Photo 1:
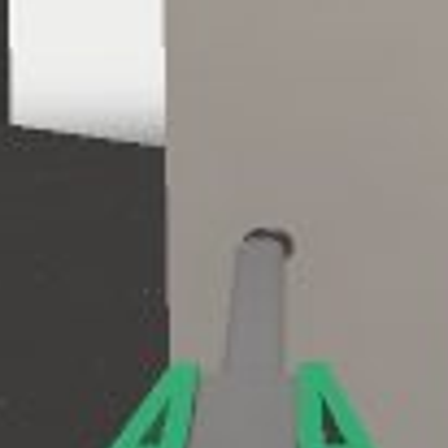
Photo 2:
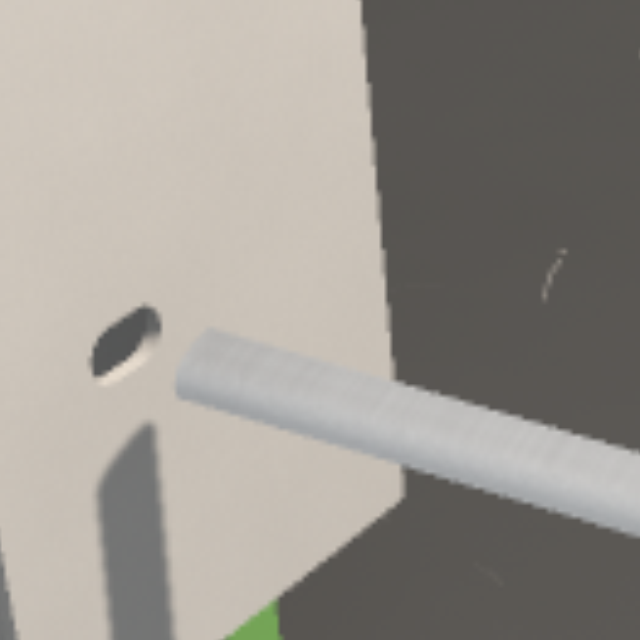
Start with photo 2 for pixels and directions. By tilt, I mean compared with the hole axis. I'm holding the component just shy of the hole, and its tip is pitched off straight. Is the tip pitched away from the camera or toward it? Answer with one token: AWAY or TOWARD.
TOWARD
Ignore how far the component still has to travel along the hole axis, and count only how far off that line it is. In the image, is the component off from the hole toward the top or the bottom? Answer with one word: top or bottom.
top
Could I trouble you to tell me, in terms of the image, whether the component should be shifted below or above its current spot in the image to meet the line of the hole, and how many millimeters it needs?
Below, 0.7 mm
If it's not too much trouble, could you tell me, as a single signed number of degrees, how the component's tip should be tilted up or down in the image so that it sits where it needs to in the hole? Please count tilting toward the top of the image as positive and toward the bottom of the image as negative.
+4°
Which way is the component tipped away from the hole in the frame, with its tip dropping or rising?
dropping
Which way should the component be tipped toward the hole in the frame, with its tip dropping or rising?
rising
